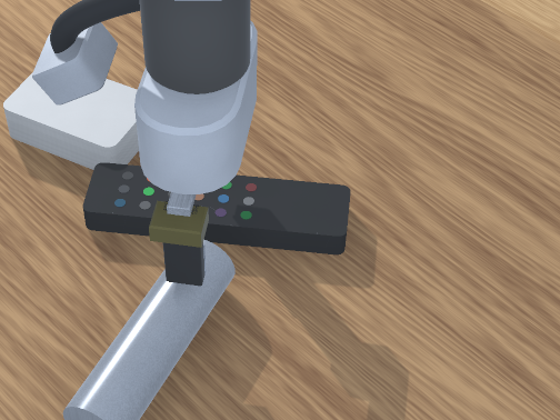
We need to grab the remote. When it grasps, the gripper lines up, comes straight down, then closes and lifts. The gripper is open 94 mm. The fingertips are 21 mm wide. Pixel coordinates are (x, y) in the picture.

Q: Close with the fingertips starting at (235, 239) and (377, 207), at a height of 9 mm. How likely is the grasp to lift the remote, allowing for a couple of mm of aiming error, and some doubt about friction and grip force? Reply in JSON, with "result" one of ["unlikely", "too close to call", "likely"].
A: {"result": "unlikely"}
